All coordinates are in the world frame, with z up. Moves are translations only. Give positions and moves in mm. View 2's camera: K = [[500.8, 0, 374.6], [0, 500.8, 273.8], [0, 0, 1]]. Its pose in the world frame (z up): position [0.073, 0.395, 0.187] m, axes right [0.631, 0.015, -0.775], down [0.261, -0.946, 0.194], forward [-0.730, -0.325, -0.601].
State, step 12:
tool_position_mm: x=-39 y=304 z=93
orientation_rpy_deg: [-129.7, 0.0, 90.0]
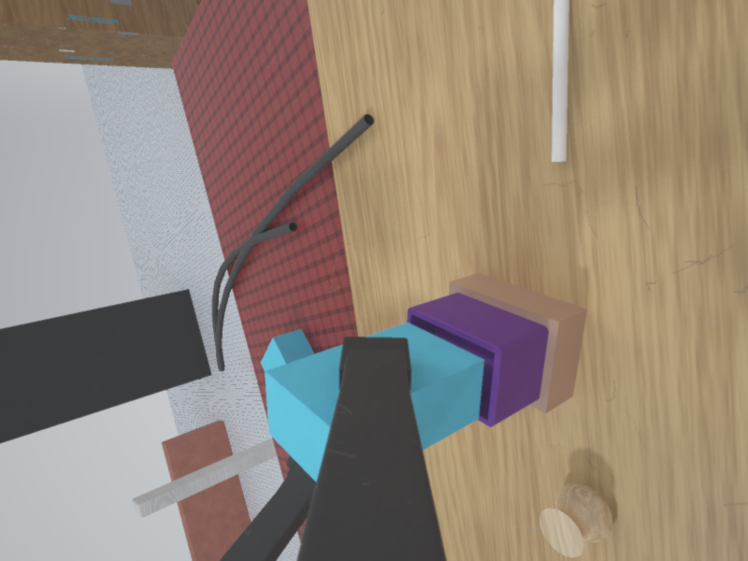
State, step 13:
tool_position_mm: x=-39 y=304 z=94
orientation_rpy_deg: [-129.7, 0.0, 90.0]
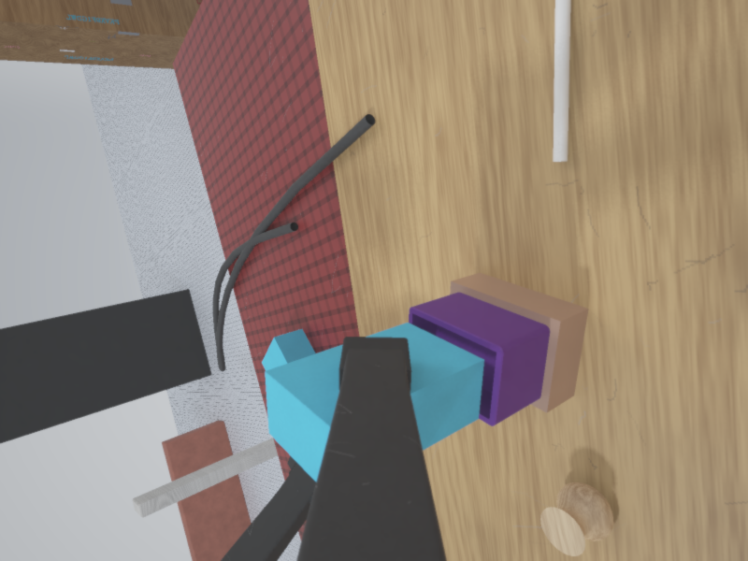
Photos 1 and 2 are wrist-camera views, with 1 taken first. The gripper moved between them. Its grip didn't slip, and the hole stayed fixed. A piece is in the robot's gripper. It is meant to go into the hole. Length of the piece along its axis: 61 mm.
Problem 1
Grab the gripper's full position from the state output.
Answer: x=-39 y=304 z=94
